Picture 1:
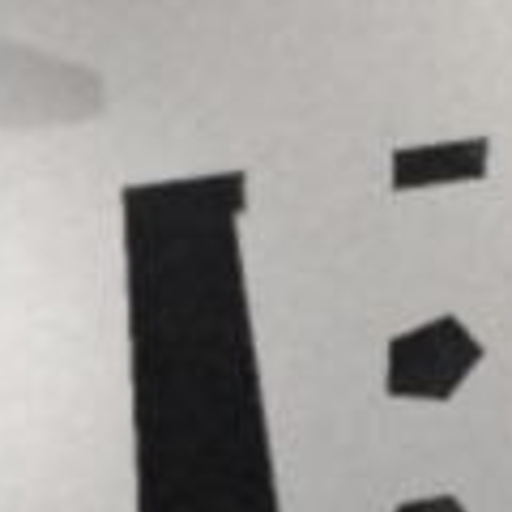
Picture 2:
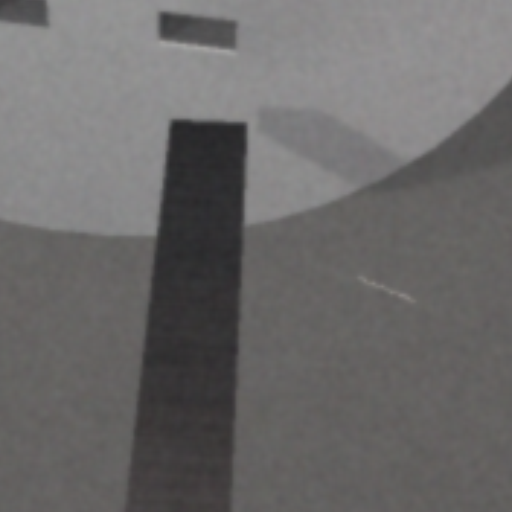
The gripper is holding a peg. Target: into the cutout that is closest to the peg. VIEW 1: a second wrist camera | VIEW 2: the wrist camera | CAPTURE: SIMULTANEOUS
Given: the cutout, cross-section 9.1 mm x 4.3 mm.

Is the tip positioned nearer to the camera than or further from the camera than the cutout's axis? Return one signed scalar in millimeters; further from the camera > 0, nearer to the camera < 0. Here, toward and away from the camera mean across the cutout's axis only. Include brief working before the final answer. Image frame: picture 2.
Picture 2: tip at [209, 132], cutout at [197, 32]
Picture 1: tip at [176, 201], cutout at [195, 199]
Let g be the gap along the axis, d the offset away from picture 2's camera, and s the offset to the right in picture 2
s ≈ 5.0 mm
In picture 2 it looks 10.3 mm out along the axis: 0.62 g + 0.79 d - 0.02 s = 10.3
In picture 1 it looks -0.4 mm out along the axis: 0.56 g - 0.71 d - 0.43 s = -0.4
Solving: g = 9.9 mm, d = 5.4 mm
Answer: 5.4
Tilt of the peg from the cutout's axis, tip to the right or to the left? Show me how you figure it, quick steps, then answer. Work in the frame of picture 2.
Tip at [209, 132]
30 mm back along its center line: [192, 336]
If it were straight, that would be at [146, 330]
The difference has a component of 46.1 px to the right
At about 10.31 px/mm, that's 46.1 / 10.31 = 4.5 mm
Its back end leans asin(4.5 / 30) = 9° that way, so its tip points to the left
Answer: Left
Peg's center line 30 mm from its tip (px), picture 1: [199, 435]
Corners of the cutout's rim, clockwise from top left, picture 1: [143, 186], [244, 172], [245, 212], [145, 227]
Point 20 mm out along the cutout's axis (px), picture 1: [248, 328]
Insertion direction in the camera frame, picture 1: [-0.26, -0.46, 0.85]
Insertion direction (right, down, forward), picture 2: [0.21, -0.65, 0.73]
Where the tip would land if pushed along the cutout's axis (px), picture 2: [225, 79]
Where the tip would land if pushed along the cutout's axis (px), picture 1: [153, 142]
